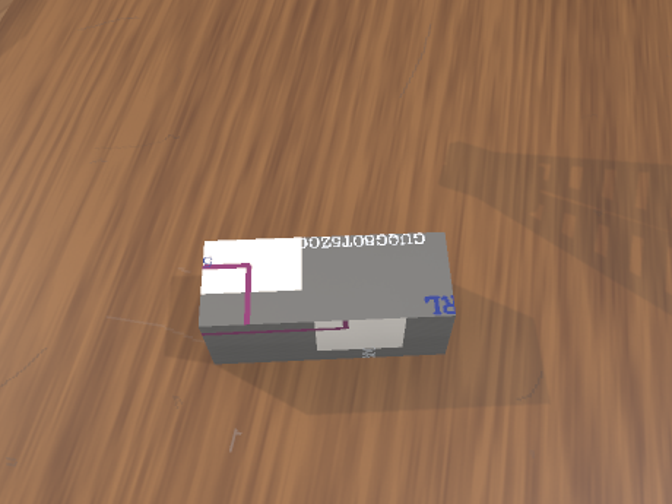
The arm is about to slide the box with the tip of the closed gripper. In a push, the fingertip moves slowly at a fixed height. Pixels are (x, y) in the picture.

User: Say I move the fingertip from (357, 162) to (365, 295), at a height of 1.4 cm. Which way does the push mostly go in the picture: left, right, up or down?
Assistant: down

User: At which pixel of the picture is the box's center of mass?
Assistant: (327, 299)

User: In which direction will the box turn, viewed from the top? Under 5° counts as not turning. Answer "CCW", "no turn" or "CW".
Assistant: CW
